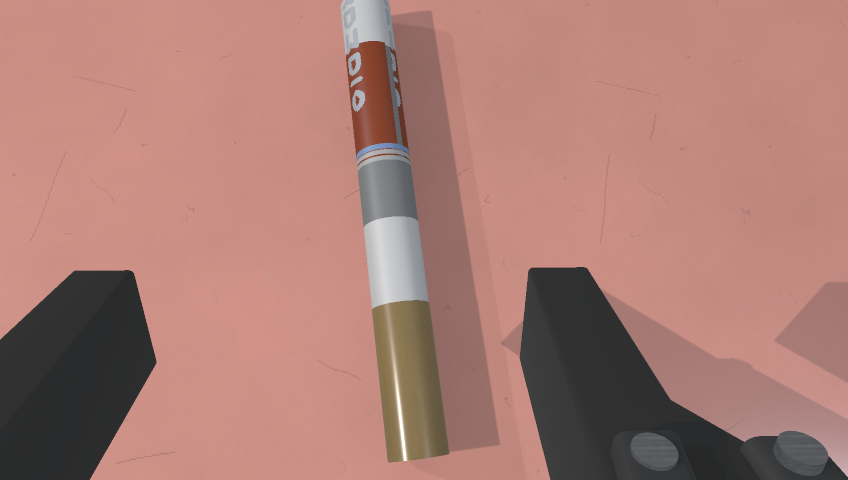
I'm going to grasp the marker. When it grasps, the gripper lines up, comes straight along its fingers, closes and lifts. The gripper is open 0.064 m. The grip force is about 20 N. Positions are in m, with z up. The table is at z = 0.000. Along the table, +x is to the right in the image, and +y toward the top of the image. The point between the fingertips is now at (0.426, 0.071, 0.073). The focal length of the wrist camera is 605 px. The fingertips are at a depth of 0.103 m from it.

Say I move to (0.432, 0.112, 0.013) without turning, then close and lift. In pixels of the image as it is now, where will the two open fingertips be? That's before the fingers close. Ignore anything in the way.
(276, 212) and (503, 211)

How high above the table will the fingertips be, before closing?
0.013 m

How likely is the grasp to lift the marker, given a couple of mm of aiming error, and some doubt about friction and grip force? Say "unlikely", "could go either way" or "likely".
likely
